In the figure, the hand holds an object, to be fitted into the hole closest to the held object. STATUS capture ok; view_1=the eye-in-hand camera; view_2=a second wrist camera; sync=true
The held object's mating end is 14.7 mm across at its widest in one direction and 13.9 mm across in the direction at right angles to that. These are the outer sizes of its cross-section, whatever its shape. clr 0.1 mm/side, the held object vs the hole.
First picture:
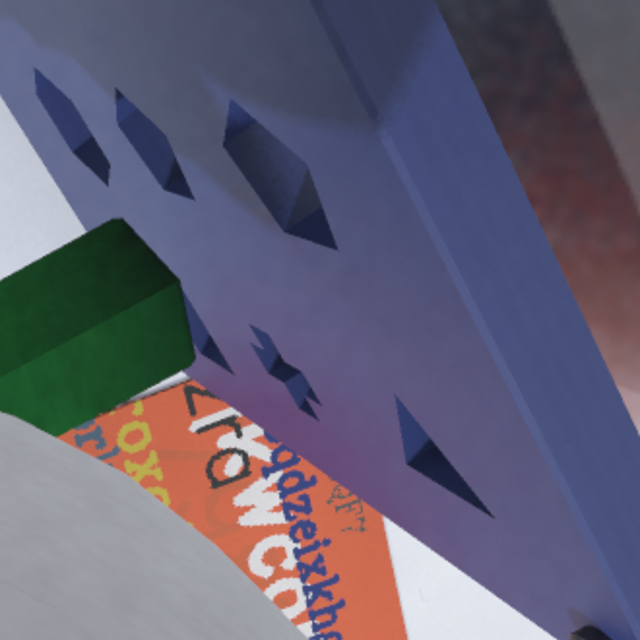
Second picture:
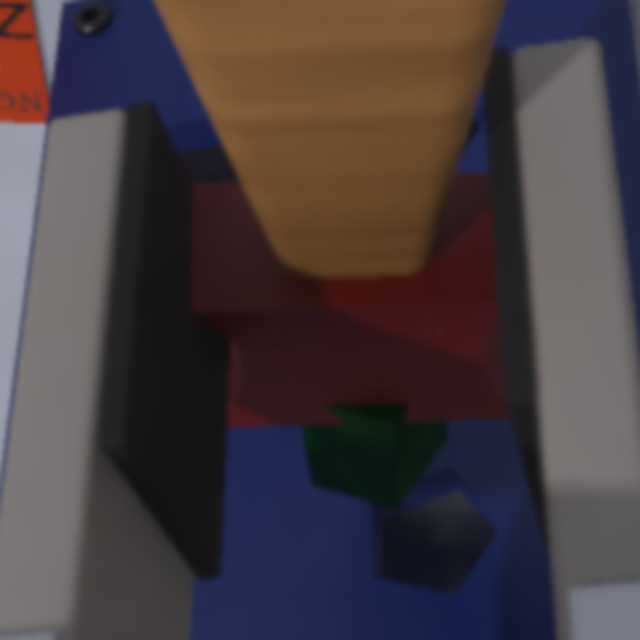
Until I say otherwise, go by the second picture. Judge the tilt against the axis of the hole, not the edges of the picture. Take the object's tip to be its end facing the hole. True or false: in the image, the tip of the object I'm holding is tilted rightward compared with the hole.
False

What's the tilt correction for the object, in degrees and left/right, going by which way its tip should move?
7° right

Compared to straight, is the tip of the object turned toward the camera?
No

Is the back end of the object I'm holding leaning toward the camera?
Yes.

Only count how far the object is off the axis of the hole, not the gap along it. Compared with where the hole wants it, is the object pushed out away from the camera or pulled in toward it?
Pushed out

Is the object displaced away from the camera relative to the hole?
Yes

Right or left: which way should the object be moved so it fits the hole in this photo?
right

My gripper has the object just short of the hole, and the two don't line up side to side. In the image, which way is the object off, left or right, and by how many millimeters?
Left, 2.1 mm

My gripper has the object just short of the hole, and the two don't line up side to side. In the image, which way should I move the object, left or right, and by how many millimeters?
Right, 2.1 mm
